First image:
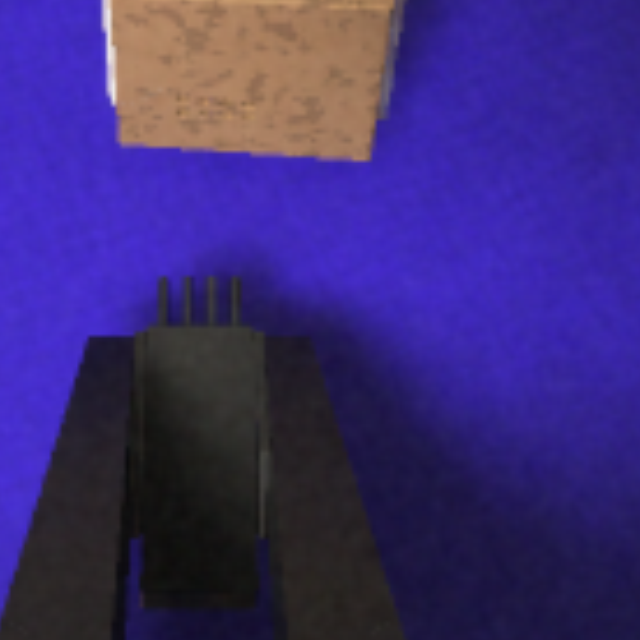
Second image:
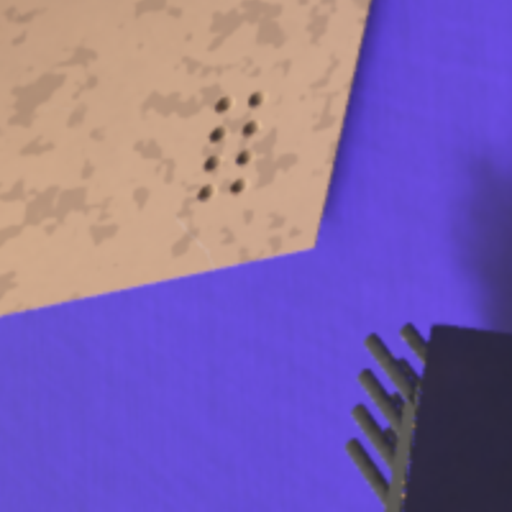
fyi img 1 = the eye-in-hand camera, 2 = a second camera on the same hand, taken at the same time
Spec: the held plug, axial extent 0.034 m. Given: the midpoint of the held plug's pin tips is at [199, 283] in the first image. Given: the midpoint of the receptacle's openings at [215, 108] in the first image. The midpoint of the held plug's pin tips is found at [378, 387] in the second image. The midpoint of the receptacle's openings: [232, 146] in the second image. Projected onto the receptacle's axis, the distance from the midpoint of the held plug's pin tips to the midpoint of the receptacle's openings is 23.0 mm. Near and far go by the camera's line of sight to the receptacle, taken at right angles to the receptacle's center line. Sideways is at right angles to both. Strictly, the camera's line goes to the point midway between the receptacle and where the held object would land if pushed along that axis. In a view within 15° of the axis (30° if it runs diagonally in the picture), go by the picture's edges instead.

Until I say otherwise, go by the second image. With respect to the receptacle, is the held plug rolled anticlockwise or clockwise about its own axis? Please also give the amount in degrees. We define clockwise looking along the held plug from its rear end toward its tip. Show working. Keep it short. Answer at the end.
Across its tip, its midline runs from [354, 394] to [402, 380]
Matched to the receptacle, that would run from [354, 394] to [402, 380]
So it's rolled about 0°
Answer: 0°
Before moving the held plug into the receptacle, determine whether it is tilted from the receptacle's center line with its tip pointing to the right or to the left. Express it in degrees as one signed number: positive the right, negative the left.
-4
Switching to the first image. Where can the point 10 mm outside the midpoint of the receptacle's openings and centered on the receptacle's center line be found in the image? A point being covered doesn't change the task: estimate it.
[208, 181]
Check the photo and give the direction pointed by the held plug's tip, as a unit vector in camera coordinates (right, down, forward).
[0.00, -0.81, 0.58]
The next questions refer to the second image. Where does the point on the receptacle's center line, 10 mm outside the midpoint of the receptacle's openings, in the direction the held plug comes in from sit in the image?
[290, 241]
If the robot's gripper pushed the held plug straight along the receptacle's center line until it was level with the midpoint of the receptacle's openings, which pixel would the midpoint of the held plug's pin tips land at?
[232, 146]
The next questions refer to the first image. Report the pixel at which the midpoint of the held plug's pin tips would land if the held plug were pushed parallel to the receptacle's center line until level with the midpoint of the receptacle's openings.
[215, 108]
